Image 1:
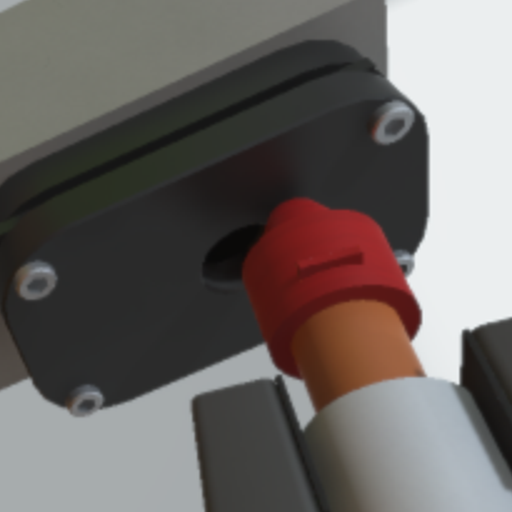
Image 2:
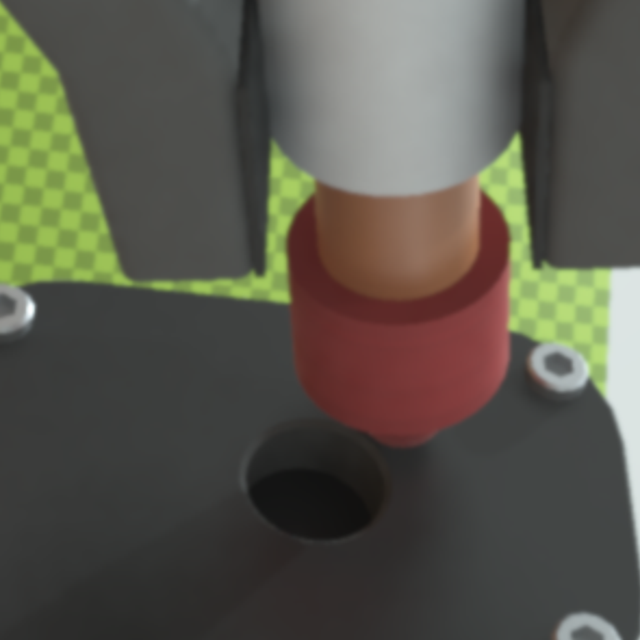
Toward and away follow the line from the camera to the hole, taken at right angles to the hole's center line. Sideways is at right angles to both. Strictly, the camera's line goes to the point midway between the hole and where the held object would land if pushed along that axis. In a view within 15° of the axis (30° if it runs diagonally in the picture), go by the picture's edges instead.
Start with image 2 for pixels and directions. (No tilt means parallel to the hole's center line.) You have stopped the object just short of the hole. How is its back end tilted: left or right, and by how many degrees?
Left, 11°

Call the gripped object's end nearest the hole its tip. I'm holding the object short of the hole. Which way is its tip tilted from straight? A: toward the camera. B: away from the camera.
B

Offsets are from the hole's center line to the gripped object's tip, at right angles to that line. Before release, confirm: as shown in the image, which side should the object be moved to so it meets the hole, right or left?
Left

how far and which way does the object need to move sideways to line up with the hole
5.2 mm left

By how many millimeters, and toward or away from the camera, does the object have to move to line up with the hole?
6.8 mm toward the camera.

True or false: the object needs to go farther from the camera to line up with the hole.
False

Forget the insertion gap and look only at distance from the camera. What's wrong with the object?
Too far from the camera.
